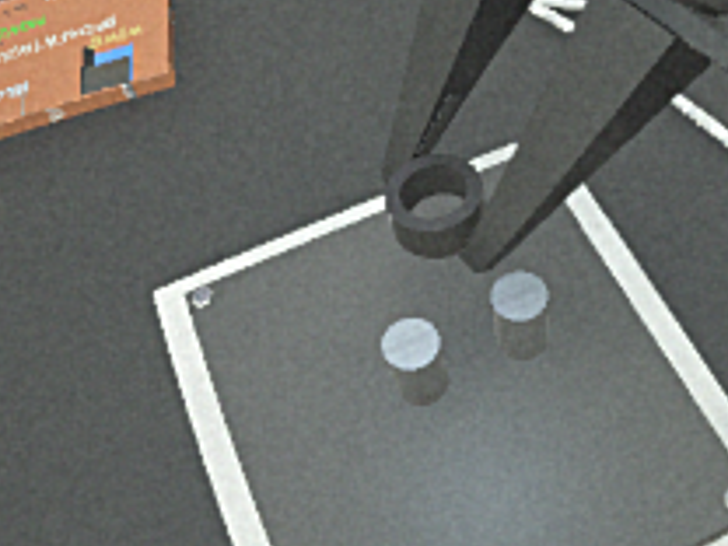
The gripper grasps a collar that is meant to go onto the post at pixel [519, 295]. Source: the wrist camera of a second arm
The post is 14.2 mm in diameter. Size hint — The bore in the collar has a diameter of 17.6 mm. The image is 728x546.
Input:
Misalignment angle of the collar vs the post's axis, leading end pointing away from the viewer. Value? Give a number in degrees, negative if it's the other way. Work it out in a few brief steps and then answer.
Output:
If it were straight, the collar would be seen about 37° from end-on
It's seen about 39° from end-on
Its top leans 39 - 37 = 2° away from the viewer, so its leading end points toward the viewer
Final answer: -2

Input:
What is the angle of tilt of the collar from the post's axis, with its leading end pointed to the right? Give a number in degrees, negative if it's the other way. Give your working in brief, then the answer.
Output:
Leading end at (440, 220)
10 mm back along its center line: (434, 196)
If it were straight, that would be at (436, 196)
The difference has a component of 1.5 px to the left
At about 3.9 px/mm, that's 1.5 / 3.9 = 0.4 mm
Its top leans asin(0.4 / 10) = 2° that way, so its leading end points to the right
Final answer: +2

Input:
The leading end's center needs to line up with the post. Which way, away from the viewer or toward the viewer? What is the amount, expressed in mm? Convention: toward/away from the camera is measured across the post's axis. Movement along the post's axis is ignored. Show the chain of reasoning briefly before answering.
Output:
Leading end at (440, 220), post at (519, 295)
Gap along the axis ≈ 0.8 mm
Pushed straight on, it lands at (440, 221)
Its miss has a component of 84.6 px away from the viewer
Scale that way ≈ 3.24 px/mm
Offset = 84.6 / 3.24 = 26.1 mm
Final answer: 26.1 mm toward
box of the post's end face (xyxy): [490, 271, 547, 320]
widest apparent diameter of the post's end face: 57 px
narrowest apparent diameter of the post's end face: 48 px
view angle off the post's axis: 31°
